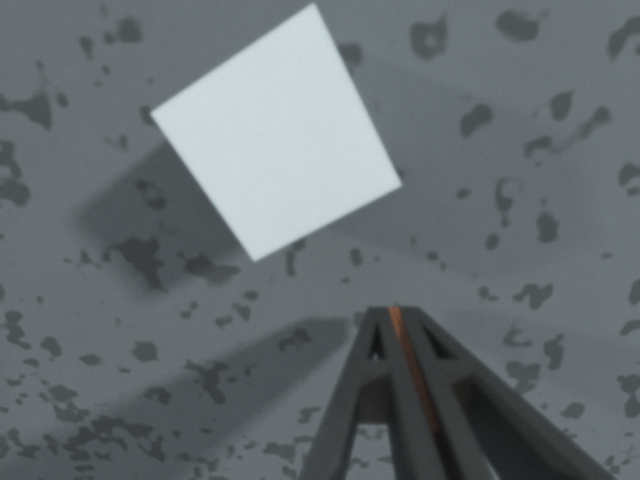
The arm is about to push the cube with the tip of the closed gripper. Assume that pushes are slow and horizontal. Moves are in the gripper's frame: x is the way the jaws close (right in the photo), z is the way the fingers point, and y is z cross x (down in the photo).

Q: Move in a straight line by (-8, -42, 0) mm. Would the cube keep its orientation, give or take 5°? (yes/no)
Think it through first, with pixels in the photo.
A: The push goes from (392, 320) to (364, 155).
In the photo, it goes mostly up.
The center of mass is at (289, 138).
The push's line passes right of the center of mass.
Pushing up, right of the center of mass, turns it counterclockwise.
Answer: no
